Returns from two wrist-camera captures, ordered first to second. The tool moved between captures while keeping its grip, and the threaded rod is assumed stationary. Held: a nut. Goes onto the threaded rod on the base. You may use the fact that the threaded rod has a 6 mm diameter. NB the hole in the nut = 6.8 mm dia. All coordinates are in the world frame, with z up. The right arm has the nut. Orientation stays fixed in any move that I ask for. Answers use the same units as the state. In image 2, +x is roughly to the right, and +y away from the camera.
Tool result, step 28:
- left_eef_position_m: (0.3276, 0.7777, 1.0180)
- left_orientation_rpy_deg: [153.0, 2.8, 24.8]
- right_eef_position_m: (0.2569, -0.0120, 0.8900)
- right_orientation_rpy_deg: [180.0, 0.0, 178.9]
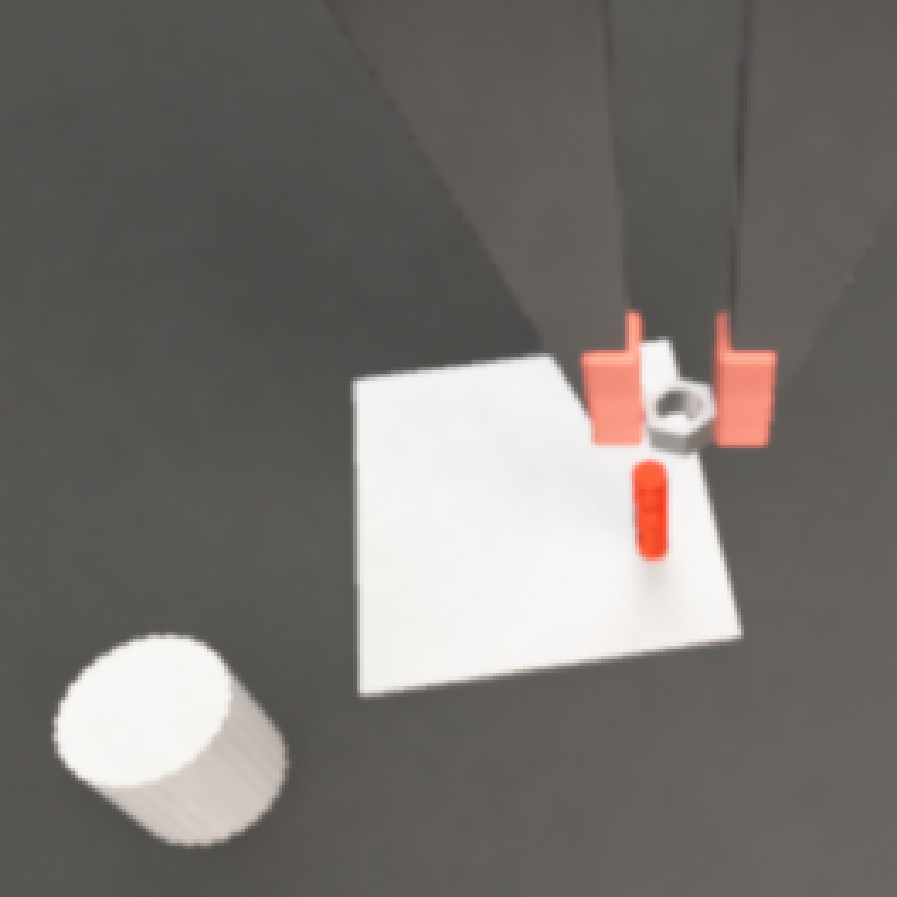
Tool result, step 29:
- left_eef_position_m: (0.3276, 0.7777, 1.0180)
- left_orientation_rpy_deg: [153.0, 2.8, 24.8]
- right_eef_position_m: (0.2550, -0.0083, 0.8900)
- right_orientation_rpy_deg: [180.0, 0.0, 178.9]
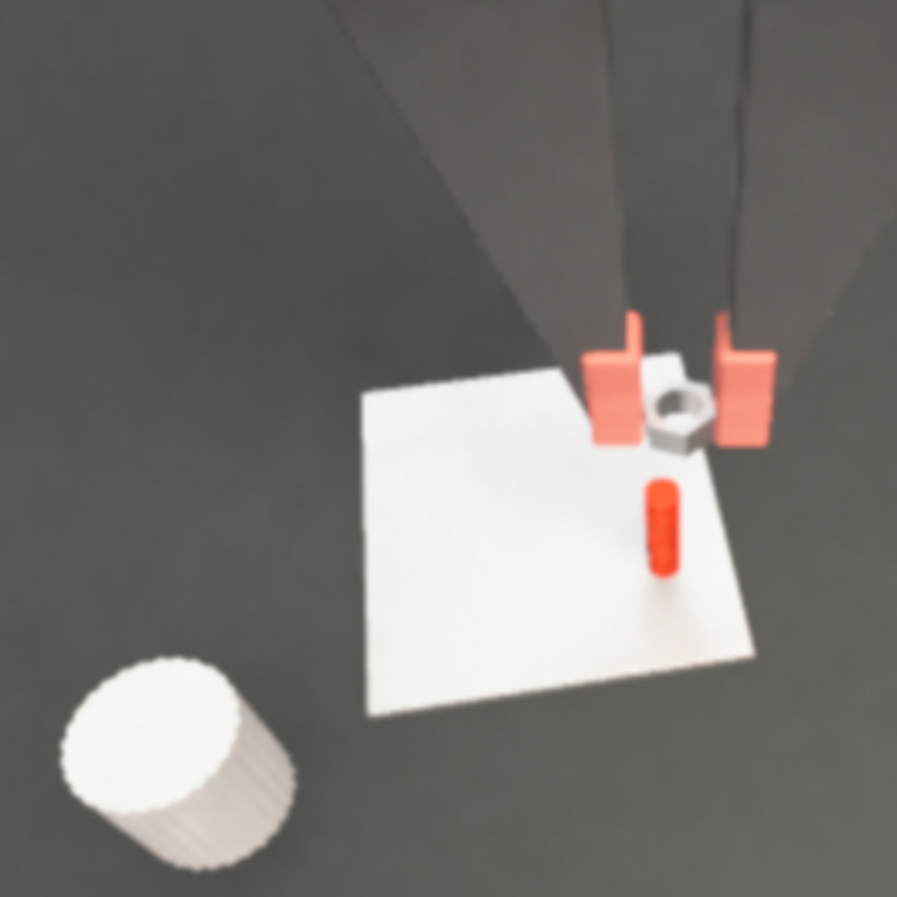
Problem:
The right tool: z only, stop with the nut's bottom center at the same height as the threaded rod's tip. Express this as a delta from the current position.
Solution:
(0.0000, 0.0000, -0.0121)

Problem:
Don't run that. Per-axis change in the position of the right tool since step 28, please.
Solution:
(-0.0019, 0.0037, 0.0000)
